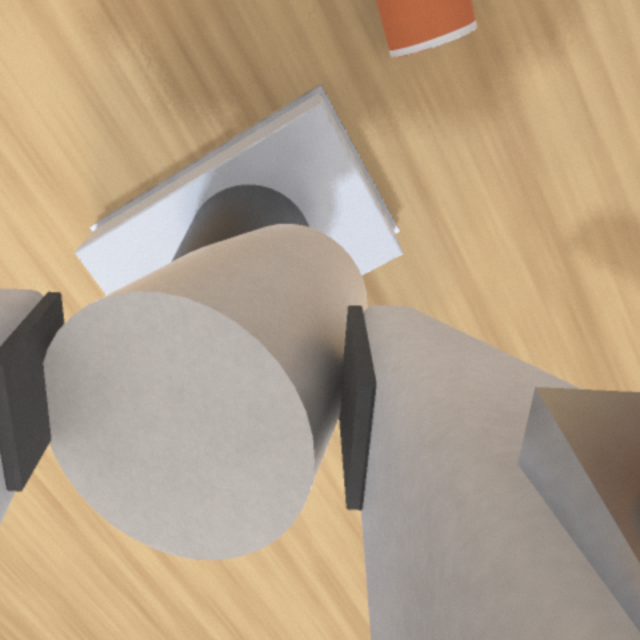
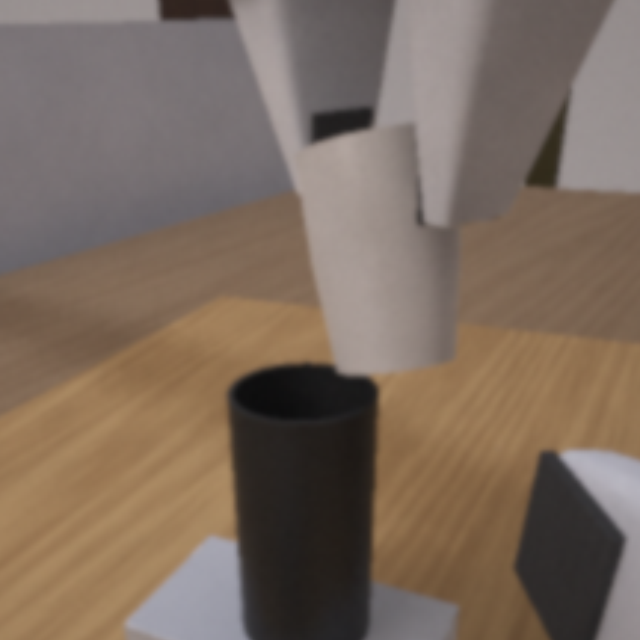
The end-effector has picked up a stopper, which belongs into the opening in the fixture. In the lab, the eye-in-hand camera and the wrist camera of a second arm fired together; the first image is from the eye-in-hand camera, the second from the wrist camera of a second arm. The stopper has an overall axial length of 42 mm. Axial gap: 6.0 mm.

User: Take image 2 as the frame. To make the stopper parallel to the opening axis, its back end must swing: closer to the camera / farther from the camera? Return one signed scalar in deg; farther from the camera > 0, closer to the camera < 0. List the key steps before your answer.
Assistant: If it were straight, the stopper would be seen about 68° from end-on
It's seen about 82° from end-on
Its back end leans 82 - 68 = 14° farther from the camera, so its leading end points closer to the camera
Answer: -14
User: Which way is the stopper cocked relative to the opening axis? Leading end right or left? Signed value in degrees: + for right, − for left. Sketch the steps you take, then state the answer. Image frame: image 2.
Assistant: Leading end at (395, 363)
30 mm back along its center line: (380, 207)
If it were straight, that would be at (403, 207)
The difference has a component of 21.0 px left
At about 5.53 px/mm, that's 21.0 / 5.53 = 3.8 mm
Its back end leans asin(3.8 / 30) = 7° that way, so its leading end points right
Answer: 7
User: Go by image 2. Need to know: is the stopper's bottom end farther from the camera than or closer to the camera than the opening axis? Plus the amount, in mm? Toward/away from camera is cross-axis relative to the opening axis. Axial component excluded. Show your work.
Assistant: Image 2: leading end at (395, 363), opening at (302, 390)
Image 1: leading end at (291, 298), opening at (223, 363)
Let g be the gap along the axis, d the offset away from image 2's camera, and s the offset to the right in image 2
s ≈ 18.6 mm
In image 2 it looks 4.9 mm out along the axis: 0.91 g + 0.4 d - 0.03 s = 4.9
In image 1 it looks 8.0 mm across the axis (right is positive): -0.91 d + 0.42 s = 8.0
Solving: g = 6.1 mm, d = -0.2 mm
Answer: 0.2 mm closer
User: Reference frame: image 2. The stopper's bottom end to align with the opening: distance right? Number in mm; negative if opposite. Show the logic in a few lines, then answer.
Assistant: Leading end at (395, 363), opening at (302, 390)
Gap along the axis ≈ 6.0 mm
Pushed straight in, it lands at (394, 391)
Its miss has a component of 91.9 px right
Scale that way ≈ 4.93 px/mm
Offset = 91.9 / 4.93 = 18.6 mm
Answer: -18.6
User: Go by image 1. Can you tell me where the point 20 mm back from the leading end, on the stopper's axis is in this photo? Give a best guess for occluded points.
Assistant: (245, 349)
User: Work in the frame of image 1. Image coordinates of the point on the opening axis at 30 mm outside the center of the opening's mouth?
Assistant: (199, 473)
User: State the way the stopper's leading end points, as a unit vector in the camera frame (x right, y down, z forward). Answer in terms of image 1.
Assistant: [0.33, -0.35, 0.88]
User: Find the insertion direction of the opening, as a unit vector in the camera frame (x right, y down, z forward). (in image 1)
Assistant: [0.05, -0.42, 0.90]
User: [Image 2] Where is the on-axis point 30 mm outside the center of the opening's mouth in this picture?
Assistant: (300, 243)
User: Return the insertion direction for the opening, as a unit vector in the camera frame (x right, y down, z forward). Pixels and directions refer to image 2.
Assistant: [0.06, 0.87, 0.48]
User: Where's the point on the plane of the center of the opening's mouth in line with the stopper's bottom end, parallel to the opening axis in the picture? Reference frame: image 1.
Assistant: (292, 284)
